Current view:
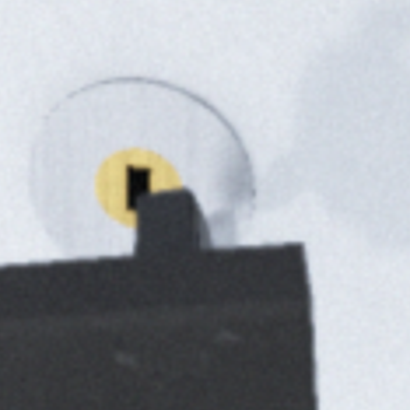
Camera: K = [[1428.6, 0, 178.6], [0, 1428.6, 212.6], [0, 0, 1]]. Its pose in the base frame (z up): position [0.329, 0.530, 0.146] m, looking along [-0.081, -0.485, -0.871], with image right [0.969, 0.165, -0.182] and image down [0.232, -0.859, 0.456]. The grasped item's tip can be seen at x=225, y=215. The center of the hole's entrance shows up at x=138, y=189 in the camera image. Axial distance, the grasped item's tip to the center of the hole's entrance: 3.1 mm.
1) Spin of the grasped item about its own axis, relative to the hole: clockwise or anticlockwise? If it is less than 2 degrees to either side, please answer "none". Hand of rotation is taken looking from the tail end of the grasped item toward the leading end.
Anticlockwise
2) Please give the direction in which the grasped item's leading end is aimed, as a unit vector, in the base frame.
[0.02, -0.18, -0.98]
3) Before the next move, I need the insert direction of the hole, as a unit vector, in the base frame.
[0.00, 0.00, -1.00]
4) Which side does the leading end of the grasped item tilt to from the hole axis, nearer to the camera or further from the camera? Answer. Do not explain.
Further
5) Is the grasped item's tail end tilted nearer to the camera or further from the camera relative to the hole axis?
Nearer
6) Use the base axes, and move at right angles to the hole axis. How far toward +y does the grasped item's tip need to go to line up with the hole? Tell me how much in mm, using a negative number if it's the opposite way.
-0.9
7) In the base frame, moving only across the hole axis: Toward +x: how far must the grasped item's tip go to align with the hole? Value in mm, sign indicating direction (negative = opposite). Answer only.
-12.2
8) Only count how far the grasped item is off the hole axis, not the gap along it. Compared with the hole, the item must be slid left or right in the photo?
Left
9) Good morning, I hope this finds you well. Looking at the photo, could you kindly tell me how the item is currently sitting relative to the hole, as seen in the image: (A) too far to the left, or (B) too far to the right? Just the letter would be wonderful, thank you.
B
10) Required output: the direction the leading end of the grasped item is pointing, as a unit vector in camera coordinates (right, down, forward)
[0.17, -0.29, 0.94]
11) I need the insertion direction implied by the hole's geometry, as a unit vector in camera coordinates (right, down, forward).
[0.18, -0.46, 0.87]
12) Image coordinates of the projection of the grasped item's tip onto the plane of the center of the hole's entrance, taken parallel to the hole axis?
x=228, y=204
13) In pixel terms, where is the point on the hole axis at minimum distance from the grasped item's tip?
x=133, y=199
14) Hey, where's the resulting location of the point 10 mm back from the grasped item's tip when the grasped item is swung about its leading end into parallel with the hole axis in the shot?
x=212, y=252
